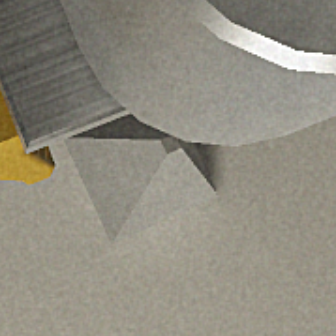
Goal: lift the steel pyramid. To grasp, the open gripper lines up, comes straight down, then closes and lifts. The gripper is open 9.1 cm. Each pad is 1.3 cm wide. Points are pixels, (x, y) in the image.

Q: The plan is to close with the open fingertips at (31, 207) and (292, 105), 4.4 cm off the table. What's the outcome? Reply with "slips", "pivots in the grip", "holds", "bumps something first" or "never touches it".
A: holds
